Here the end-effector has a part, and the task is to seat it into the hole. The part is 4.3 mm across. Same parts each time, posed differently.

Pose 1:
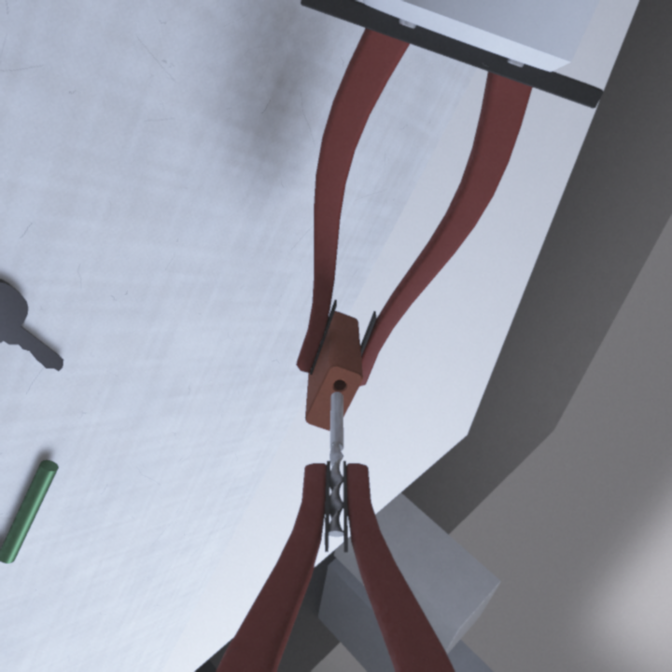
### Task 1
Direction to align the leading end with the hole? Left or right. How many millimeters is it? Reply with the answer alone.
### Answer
0.9 mm right

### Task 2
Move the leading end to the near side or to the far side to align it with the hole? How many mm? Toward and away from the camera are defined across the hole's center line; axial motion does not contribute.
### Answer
2.2 mm to the far side

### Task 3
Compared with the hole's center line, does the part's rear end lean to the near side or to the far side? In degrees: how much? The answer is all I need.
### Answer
1° to the near side
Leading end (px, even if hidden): (337, 396)

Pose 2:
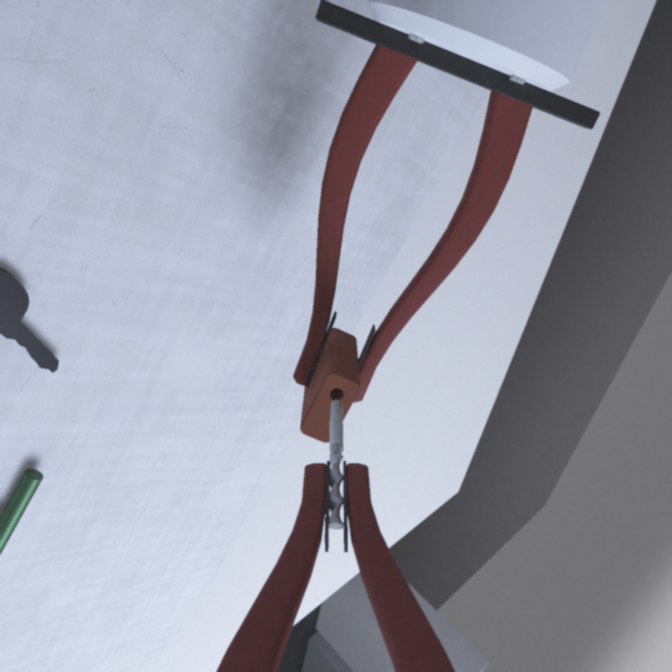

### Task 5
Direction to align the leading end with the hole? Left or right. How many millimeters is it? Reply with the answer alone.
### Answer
0.0 mm

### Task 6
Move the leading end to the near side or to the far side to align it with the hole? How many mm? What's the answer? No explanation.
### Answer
0.0 mm

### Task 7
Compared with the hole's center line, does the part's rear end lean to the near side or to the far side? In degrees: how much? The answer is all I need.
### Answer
0°
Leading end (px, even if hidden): (336, 404)
